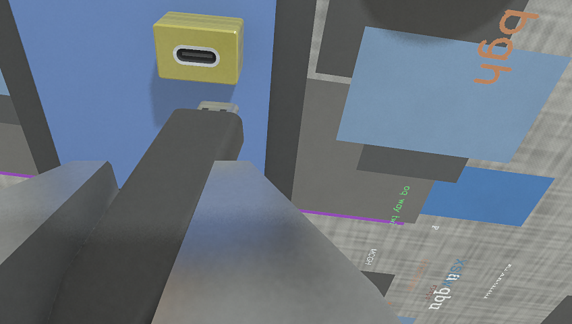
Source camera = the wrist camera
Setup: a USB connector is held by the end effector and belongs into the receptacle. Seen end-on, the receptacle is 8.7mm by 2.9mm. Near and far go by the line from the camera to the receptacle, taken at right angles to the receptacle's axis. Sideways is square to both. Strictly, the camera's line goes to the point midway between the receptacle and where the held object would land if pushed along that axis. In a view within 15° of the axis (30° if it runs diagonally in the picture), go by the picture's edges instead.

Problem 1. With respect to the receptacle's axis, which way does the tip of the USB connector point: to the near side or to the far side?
Near side

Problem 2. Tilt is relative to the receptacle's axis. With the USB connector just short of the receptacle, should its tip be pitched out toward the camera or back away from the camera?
Back away from the camera

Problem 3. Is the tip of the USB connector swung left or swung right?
It's swung right.

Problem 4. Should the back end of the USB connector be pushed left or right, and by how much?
Right, 3°

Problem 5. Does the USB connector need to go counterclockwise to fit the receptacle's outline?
No

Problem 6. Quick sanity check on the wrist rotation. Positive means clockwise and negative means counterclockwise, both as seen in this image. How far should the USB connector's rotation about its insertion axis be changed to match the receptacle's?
5°

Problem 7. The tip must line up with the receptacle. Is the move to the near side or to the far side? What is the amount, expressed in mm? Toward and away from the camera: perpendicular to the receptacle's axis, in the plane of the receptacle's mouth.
Near side, 2.8 mm

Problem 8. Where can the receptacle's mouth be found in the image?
[196, 56]

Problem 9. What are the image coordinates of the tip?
[219, 106]

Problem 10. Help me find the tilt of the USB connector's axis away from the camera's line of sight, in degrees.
37°

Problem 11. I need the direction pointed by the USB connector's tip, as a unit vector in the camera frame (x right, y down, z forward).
[0.15, -0.65, 0.75]

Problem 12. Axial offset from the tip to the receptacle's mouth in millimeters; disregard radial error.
10.3 mm

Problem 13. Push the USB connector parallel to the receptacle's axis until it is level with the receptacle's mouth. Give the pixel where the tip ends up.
[227, 85]

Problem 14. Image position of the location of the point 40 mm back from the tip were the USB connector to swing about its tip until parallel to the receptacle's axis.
[161, 260]
